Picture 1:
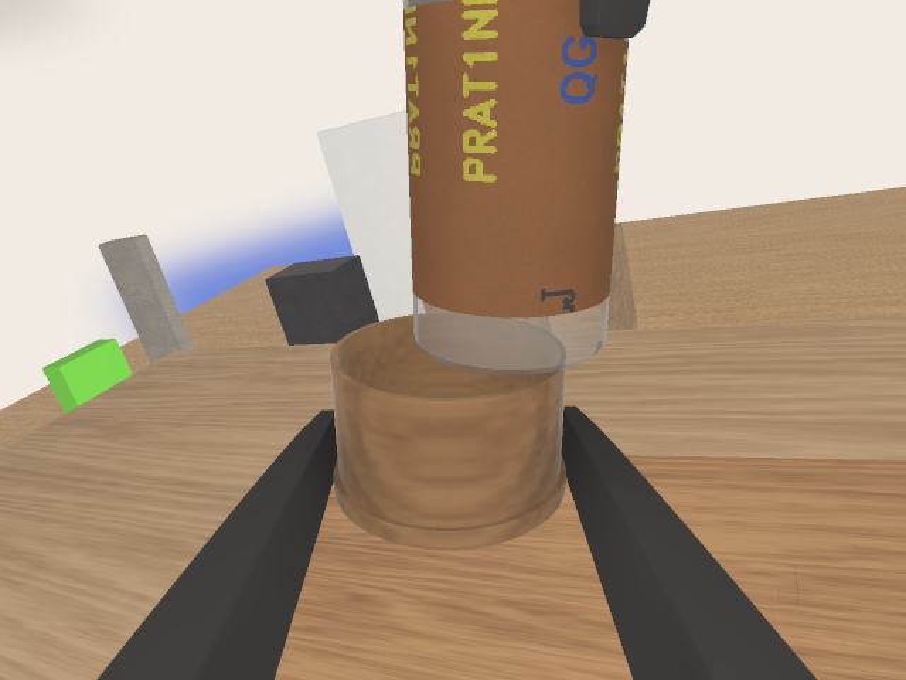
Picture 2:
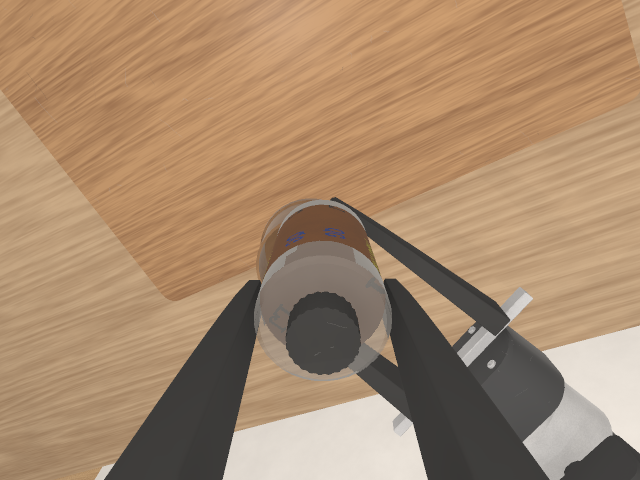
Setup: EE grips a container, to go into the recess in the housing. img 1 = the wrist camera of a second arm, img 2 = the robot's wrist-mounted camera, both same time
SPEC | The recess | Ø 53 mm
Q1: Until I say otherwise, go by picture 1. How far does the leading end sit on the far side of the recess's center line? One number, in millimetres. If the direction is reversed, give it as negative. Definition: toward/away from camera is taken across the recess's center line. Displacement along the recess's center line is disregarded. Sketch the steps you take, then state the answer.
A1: Picture 1: leading end at (509, 339), recess at (448, 349)
Picture 2: leading end at (322, 242), recess at (309, 267)
Let g be the gap along the axis, d the offset away from picture 1's camera, and s the offset to the right in picture 1
s ≈ 14.7 mm
In picture 1 it looks 2.1 mm out along the axis: 0.93 g + 0.37 d - 0.02 s = 2.1
In picture 2 it looks 5.6 mm across the axis (right is positive): -0.81 d + 0.59 s = 5.6
Solving: g = 1.1 mm, d = 3.8 mm
Final answer: 3.8

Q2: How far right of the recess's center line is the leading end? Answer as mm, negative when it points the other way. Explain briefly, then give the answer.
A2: Leading end at (509, 339), recess at (448, 349)
Gap along the axis ≈ 1.1 mm
Pushed straight in, it lands at (509, 343)
Its miss has a component of 60.9 px right
Scale that way ≈ 4.16 px/mm
Offset = 60.9 / 4.16 = 14.6 mm
Final answer: 14.6
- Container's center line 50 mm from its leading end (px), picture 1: (513, 123)
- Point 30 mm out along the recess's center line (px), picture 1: (446, 224)
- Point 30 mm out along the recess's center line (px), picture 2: (307, 289)
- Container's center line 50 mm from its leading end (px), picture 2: (322, 278)
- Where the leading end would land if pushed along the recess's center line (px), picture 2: (322, 242)

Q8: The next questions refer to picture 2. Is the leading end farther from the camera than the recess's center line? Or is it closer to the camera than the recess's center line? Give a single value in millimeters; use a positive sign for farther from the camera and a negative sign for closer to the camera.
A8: -13.8

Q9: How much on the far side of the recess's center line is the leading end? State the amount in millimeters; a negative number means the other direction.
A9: -13.8
